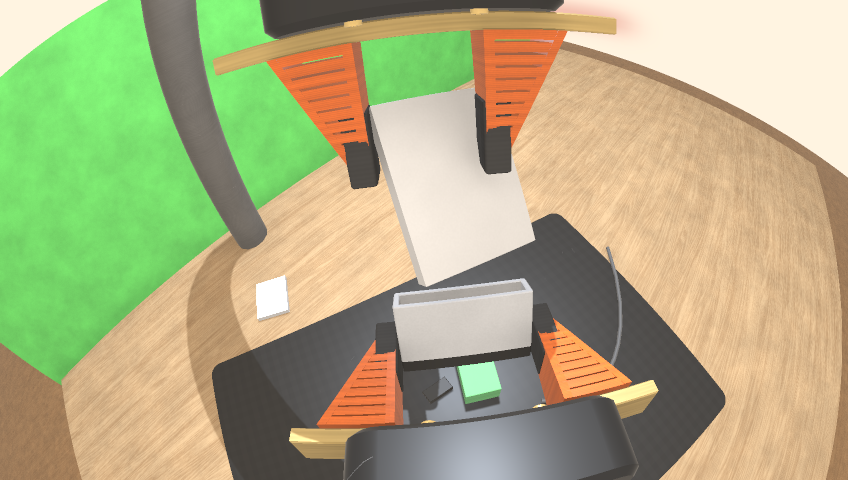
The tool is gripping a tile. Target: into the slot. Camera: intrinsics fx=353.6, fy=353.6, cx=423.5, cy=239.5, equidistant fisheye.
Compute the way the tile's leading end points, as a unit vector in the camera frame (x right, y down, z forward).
[0.29, 0.95, 0.13]
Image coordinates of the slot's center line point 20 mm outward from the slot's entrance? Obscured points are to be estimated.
(458, 245)
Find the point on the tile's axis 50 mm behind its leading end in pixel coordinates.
(442, 132)
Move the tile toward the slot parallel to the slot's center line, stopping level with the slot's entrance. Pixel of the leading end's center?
(482, 294)
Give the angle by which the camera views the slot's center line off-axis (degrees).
63°
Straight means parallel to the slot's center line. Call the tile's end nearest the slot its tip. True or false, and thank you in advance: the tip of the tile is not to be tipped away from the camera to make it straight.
False
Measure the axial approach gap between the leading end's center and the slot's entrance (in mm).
14.0 mm
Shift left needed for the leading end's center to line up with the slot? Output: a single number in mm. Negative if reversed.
+8.0
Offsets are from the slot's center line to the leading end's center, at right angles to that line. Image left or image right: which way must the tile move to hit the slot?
Image left
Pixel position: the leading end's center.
(480, 261)
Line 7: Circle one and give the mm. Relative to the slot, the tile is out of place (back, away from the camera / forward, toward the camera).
Forward, toward the camera, 2.5 mm
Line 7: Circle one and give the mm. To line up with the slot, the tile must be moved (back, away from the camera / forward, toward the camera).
Back, away from the camera, 2.5 mm
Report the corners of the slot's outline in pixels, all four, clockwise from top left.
(399, 295), (520, 280), (526, 289), (398, 304)
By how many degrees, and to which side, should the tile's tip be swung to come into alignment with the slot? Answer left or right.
12 degrees, left
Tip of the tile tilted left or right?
Right
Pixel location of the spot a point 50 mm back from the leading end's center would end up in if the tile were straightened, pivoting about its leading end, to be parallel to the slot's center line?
(470, 125)
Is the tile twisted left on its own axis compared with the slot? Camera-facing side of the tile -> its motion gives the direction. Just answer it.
no
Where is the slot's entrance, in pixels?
(462, 292)
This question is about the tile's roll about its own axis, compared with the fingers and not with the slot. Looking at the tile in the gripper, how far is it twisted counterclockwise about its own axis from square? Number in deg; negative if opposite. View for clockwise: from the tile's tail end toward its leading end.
+22
